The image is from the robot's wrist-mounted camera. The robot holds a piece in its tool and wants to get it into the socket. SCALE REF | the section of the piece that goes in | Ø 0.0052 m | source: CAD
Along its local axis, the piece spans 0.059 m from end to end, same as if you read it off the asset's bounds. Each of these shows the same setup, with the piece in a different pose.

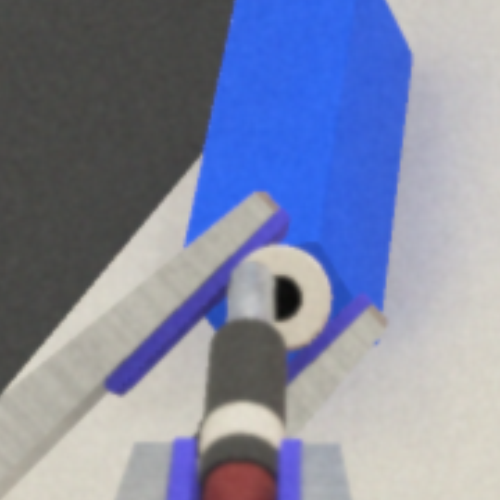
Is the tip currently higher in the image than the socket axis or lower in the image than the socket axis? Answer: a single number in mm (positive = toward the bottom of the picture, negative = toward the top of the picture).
-2
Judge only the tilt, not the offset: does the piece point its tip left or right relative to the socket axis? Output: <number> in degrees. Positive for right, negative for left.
0
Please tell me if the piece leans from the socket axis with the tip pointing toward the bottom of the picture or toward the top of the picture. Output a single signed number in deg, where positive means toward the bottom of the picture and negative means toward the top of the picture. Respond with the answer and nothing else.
-32
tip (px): (252, 279)

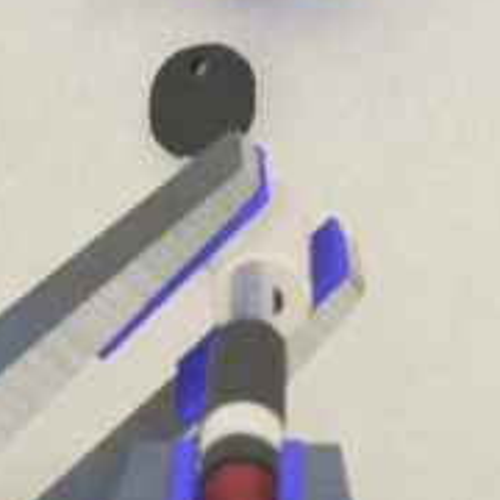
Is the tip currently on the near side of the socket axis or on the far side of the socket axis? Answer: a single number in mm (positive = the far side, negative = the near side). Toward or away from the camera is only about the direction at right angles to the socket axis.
-9
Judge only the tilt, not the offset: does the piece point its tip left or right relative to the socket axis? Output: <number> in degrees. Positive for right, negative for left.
1
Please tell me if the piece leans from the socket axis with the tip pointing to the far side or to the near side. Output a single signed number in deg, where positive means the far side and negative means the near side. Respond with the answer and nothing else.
-1
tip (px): (252, 279)

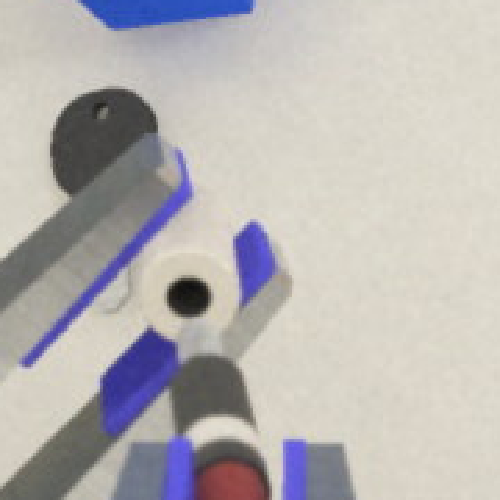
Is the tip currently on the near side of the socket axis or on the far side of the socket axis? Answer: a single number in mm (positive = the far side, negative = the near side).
1
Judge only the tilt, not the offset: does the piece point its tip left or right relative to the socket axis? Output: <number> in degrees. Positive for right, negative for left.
-2
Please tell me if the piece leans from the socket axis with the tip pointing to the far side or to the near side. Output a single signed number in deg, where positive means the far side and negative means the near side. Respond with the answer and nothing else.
4
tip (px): (197, 336)

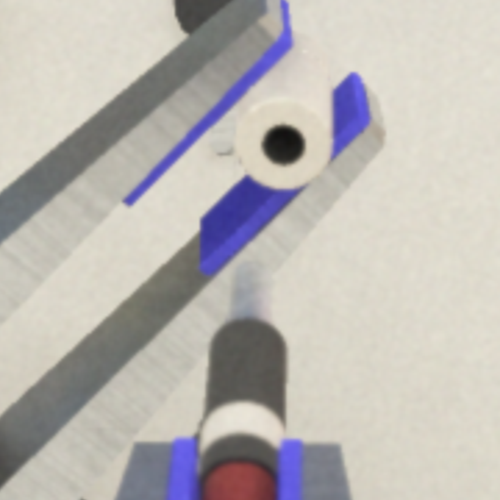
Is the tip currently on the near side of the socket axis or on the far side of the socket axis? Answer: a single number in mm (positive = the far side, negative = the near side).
4
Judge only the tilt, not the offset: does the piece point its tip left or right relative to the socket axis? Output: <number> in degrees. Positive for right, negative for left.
0
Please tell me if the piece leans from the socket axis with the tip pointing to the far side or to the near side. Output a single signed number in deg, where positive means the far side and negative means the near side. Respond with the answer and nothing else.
0
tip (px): (252, 279)

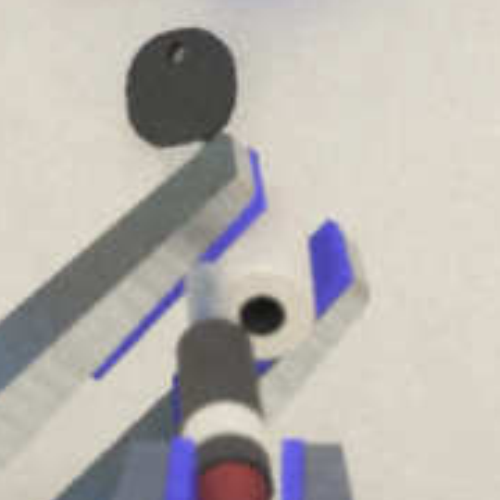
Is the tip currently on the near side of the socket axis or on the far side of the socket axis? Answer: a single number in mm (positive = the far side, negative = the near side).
-5
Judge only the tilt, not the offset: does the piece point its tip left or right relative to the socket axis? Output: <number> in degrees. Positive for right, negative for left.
-3
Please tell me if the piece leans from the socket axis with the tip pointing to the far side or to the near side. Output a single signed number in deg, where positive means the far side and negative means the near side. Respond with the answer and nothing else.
0
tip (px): (206, 280)

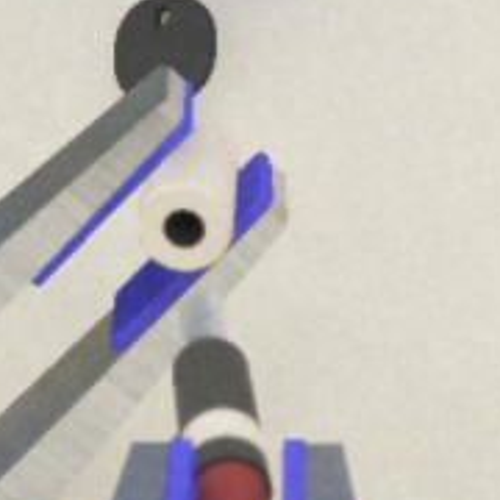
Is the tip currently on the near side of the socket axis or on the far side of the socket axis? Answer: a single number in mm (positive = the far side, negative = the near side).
-3
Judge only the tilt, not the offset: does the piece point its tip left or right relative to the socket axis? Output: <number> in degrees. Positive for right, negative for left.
-6
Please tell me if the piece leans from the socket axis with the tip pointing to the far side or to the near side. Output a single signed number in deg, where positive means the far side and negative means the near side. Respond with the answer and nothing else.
6
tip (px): (200, 310)

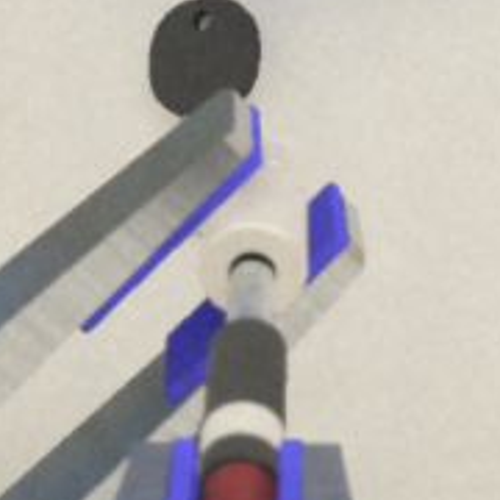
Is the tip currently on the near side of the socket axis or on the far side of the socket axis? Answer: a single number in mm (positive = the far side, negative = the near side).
0
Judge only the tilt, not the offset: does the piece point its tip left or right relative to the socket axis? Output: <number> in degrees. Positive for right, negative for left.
0
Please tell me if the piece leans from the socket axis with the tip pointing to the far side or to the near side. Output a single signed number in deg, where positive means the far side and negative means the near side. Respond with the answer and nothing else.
0
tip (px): (252, 279)

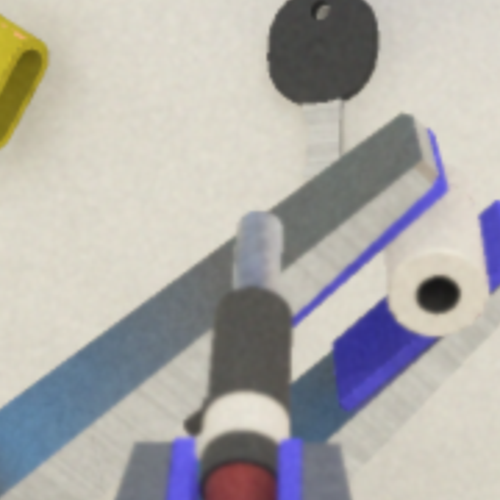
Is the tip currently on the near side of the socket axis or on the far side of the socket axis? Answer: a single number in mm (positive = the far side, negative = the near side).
-16
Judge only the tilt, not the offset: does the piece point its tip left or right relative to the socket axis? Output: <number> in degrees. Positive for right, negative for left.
1
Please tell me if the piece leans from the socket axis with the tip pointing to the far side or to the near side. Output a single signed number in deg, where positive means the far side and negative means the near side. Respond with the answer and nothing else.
-6
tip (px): (259, 228)
